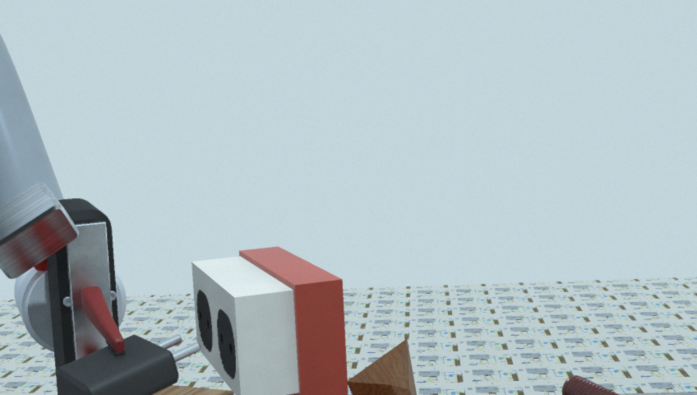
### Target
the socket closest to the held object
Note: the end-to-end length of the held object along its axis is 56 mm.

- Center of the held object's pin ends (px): (189, 341)
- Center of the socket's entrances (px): (226, 343)
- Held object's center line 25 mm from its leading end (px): (140, 364)
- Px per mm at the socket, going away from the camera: 0.4
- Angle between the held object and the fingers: 102 deg
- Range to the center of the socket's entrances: 44.2 cm
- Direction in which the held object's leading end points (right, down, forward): [0.78, -0.32, 0.54]
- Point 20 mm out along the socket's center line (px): (183, 349)
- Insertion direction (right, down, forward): [0.94, -0.09, 0.34]
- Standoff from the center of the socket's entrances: 17.0 mm
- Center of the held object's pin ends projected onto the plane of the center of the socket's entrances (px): (225, 336)
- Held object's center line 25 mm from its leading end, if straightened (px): (133, 349)
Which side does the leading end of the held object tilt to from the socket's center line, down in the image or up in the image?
Up
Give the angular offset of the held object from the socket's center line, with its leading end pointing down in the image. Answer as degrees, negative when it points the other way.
-16
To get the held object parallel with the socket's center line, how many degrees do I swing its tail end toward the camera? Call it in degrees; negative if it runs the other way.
-12
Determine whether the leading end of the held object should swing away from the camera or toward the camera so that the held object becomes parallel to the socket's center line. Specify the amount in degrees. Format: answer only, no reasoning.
12 deg toward
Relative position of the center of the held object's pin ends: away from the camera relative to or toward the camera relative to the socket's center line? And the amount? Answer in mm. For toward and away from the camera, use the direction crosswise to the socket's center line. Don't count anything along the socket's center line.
Hard to tell from this view: probably between 7.0 mm toward and 4.0 mm away. A closer look or another angle would help.
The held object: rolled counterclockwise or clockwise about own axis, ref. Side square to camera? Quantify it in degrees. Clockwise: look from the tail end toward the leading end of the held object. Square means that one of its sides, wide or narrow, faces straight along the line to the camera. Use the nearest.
22 deg clockwise
